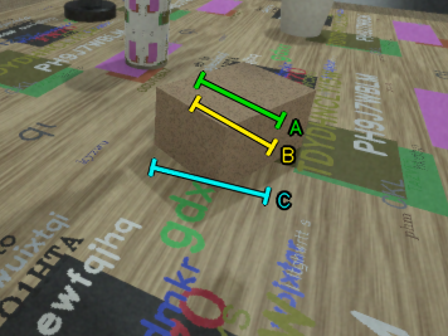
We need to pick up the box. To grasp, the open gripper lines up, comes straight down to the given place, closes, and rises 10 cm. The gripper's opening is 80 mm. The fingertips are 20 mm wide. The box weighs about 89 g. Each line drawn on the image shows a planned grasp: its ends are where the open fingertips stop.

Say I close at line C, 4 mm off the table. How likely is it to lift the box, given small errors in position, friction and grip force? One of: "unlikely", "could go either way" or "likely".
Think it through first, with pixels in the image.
Open fingertips: [152, 167] and [266, 195]
Way in: clear.
The fingers overlap it by 48 mm from their tips.
They meet a corner or a slope.
That's too steep for friction to hold.
Answer: unlikely
